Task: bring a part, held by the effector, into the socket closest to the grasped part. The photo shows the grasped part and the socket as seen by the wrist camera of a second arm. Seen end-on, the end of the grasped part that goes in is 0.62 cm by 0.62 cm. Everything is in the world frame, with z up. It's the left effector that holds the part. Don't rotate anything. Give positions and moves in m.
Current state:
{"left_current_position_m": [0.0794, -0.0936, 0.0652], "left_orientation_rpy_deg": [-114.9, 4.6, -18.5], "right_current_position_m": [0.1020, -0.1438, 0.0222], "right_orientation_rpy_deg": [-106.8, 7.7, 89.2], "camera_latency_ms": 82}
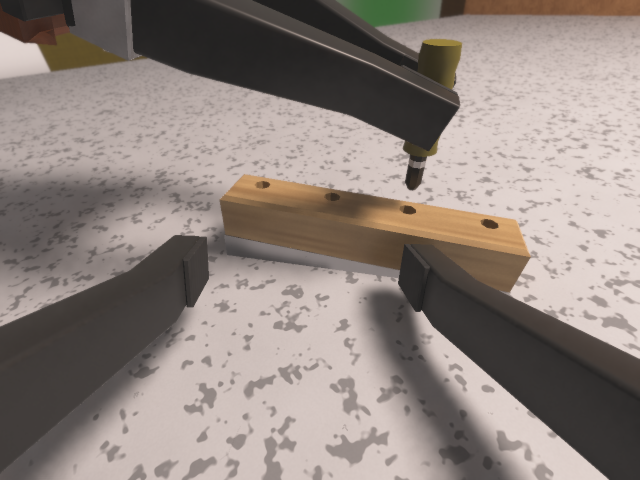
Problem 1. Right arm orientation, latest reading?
[-106.8, 7.7, 89.2]

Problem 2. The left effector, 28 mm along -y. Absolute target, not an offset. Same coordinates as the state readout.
[0.0794, -0.1216, 0.0652]
